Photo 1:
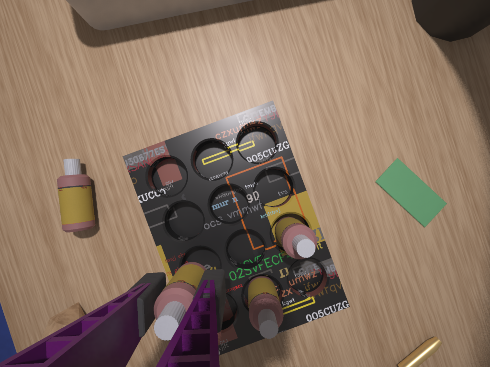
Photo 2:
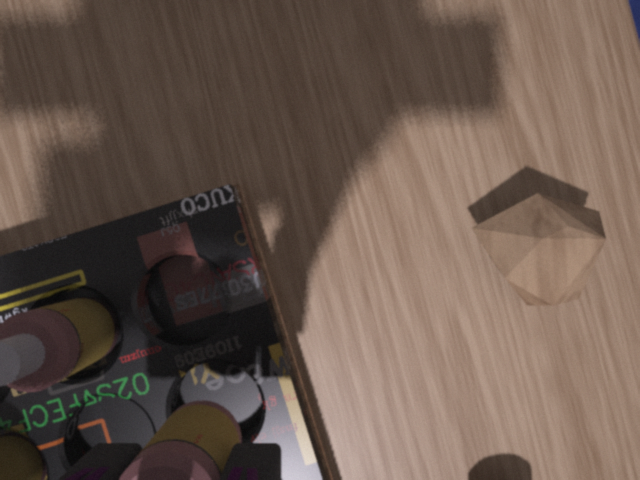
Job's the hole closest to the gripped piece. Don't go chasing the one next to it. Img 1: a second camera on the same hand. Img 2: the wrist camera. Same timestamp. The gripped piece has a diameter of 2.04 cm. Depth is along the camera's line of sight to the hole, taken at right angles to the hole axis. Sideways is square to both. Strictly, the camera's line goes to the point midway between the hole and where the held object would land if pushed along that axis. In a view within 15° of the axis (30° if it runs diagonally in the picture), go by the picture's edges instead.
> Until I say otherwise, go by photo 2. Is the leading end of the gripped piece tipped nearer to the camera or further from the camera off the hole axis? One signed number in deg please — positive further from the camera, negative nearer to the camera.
0
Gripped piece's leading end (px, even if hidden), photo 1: (193, 277)
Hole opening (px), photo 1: (200, 266)
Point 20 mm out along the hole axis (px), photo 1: (195, 277)
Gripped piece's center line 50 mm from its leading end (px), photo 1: (168, 324)
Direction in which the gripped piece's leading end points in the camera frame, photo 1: [0.01, 0.00, 1.00]
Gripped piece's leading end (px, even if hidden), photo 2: (203, 437)
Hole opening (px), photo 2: (215, 408)
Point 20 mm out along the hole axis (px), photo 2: (202, 431)
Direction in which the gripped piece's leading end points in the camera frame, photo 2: [-0.01, 0.00, 1.00]
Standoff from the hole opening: 2.19 cm
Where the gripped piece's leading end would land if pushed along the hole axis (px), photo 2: (218, 411)
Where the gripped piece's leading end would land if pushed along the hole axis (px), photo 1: (199, 265)
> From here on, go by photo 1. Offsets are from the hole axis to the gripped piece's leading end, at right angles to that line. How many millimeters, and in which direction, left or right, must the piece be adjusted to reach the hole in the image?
1.1 mm, right
